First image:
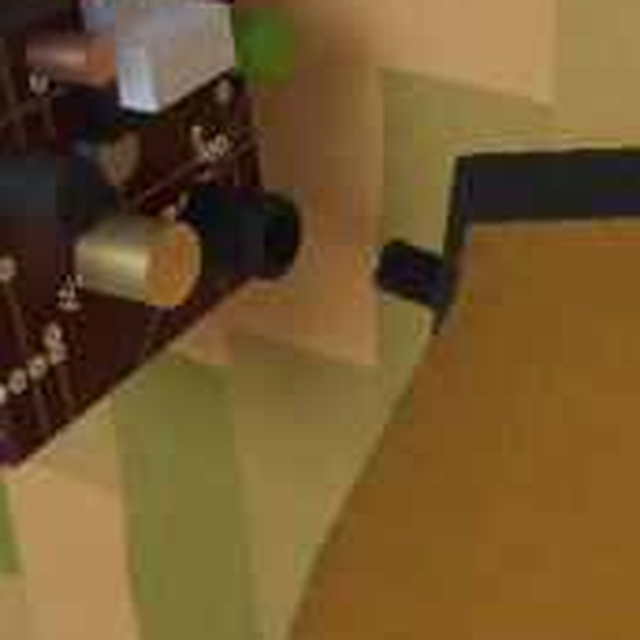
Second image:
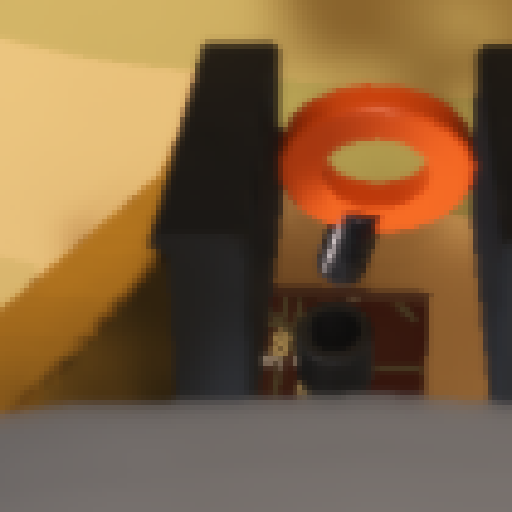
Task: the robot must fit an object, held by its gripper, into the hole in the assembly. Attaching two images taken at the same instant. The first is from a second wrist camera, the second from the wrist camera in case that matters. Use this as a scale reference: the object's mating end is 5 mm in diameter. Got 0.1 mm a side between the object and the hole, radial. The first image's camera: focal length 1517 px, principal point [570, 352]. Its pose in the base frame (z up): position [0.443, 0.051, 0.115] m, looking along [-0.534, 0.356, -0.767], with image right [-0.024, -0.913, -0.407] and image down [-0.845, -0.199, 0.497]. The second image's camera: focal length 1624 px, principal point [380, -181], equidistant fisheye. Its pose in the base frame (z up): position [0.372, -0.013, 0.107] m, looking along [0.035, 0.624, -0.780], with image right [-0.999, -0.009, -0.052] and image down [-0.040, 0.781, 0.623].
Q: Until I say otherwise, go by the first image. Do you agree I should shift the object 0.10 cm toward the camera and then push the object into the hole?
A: Not yet. Tilt the object's back end 10° up in the image and 7° toward the camera, pivoting on its leading end. Then make that move, and guide it straight in.

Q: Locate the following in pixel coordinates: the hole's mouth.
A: [280, 238]

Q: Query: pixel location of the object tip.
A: [385, 262]

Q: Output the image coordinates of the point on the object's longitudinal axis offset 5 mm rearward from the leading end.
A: [436, 282]

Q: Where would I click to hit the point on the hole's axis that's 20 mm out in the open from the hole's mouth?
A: [480, 279]

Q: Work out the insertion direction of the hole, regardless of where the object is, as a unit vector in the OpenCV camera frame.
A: [-0.91, -0.20, 0.36]

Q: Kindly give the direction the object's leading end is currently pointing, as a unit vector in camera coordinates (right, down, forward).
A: [-0.90, -0.36, 0.23]

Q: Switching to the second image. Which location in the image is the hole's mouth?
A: [334, 330]

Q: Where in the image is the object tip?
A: [340, 265]

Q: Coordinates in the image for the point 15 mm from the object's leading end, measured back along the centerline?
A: [374, 169]

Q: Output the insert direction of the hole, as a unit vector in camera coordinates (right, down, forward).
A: [-0.01, 0.78, 0.62]

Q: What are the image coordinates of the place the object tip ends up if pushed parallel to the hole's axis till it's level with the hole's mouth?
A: [341, 324]

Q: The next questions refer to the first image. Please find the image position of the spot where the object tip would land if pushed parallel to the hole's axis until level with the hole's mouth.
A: [286, 241]

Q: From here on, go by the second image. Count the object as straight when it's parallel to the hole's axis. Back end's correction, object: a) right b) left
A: b

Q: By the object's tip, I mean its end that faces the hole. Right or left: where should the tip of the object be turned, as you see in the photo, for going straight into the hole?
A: right
